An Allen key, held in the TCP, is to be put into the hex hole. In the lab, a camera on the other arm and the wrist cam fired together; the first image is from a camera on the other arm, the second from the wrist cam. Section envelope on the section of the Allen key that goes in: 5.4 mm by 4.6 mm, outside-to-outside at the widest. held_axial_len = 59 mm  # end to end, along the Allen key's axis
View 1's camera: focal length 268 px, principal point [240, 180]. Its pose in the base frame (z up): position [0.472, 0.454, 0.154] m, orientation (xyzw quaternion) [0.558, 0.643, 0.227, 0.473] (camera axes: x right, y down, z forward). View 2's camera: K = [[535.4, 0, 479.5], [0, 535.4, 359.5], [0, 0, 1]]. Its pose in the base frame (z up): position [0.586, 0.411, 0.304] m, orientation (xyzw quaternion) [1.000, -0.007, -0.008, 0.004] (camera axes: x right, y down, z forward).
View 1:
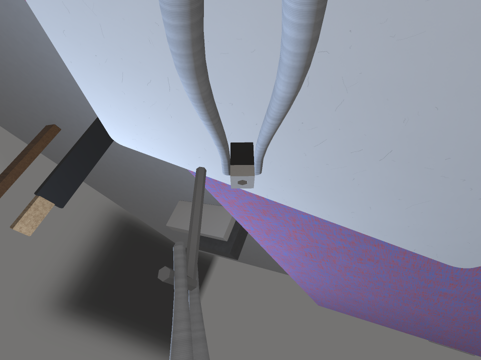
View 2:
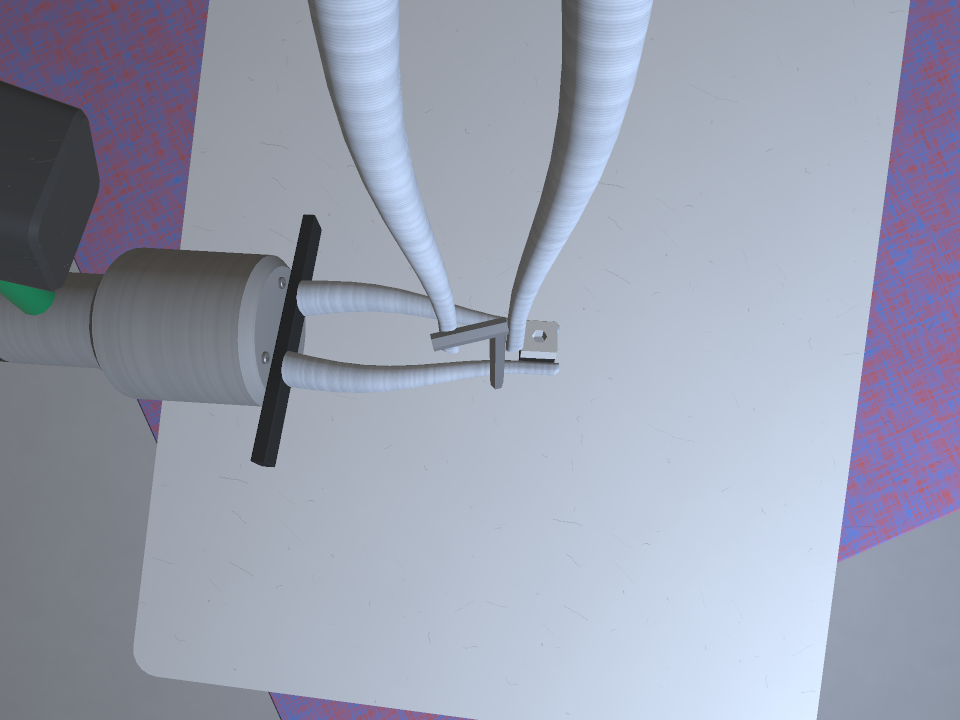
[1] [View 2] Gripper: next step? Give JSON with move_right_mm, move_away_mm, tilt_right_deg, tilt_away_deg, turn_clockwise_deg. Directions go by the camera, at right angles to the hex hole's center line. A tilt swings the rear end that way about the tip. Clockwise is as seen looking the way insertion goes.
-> {"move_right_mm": 14.2, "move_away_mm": 23.1, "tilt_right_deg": 0, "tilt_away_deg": 2, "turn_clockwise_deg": 17}
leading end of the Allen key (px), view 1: [201, 169]
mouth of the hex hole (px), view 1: [242, 182]
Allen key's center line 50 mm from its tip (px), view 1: [190, 266]
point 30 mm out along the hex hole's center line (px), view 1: [243, 232]
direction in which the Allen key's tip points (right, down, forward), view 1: [0.02, -0.86, 0.51]
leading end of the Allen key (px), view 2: [496, 383]
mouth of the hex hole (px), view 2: [539, 336]
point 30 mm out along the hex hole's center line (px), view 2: [547, 302]
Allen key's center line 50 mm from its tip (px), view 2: [497, 336]
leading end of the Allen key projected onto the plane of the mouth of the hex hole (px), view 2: [496, 384]
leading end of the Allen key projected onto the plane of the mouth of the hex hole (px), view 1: [201, 167]
